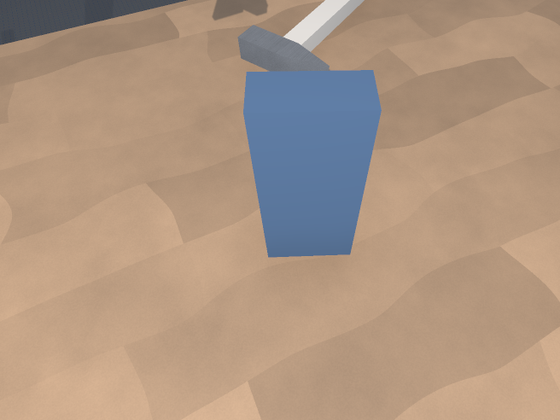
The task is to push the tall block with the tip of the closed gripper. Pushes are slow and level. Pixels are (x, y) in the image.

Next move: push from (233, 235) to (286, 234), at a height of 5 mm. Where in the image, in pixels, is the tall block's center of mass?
(309, 183)

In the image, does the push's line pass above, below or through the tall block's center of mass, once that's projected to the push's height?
Through it

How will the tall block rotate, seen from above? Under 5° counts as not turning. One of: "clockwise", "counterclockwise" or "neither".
neither
